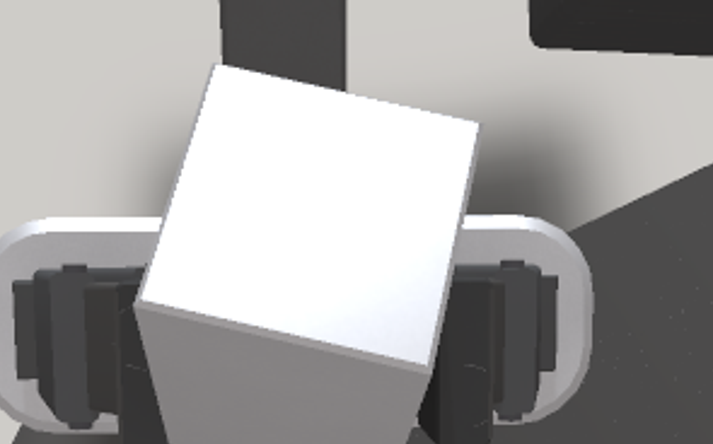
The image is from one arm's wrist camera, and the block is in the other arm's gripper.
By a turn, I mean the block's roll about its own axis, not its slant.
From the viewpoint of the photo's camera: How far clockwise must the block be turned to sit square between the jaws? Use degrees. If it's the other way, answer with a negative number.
-15
